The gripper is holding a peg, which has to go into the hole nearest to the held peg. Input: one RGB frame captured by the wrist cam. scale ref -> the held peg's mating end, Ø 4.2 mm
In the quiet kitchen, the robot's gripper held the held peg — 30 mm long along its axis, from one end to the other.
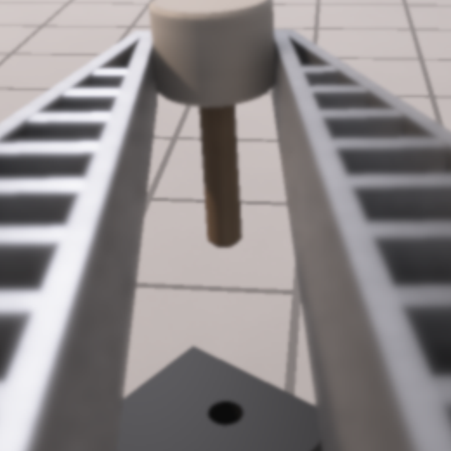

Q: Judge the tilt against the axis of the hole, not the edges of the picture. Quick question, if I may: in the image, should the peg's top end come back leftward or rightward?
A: It should come back 2° rightward.
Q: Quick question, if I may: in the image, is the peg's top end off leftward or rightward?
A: It is off 2° leftward.
